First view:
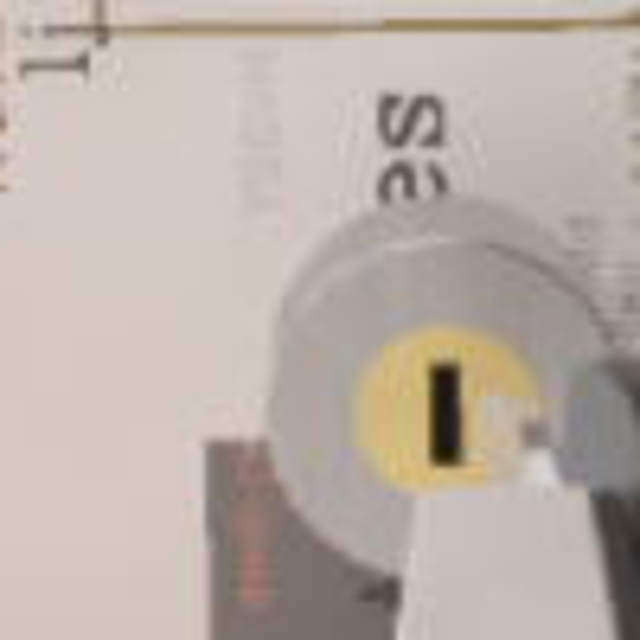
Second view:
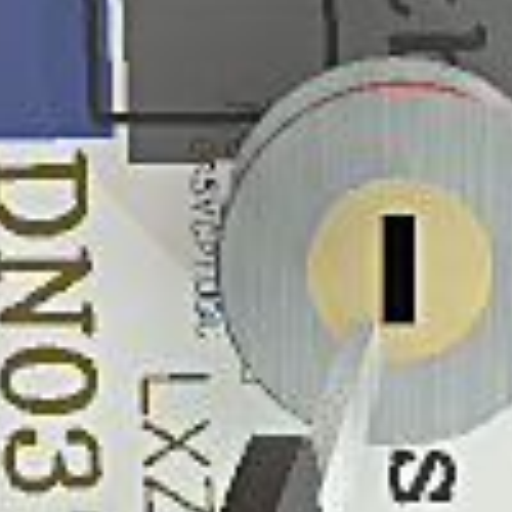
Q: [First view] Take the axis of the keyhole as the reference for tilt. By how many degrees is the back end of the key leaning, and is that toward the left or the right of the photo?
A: 9°, toward the right.

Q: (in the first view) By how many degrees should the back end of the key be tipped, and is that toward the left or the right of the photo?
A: 9°, toward the left.

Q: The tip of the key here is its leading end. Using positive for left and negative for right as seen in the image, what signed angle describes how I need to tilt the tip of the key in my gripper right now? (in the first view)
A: -9°

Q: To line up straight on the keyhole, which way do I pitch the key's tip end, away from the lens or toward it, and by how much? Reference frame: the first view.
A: Toward the lens, 8°

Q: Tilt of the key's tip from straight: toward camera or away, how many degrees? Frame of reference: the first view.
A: Away, 8°

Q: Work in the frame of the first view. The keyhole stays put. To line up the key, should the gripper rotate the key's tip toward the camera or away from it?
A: Rotate the tip 8° toward the camera.

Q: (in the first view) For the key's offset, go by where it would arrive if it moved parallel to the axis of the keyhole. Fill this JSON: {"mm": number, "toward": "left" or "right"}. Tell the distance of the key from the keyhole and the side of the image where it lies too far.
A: {"mm": 3, "toward": "right"}

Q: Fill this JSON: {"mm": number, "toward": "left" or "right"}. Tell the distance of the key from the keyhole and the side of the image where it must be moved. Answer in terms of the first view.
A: {"mm": 3, "toward": "left"}

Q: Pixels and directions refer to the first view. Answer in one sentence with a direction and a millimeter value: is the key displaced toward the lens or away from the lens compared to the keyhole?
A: It is displaced 3 mm toward the lens.
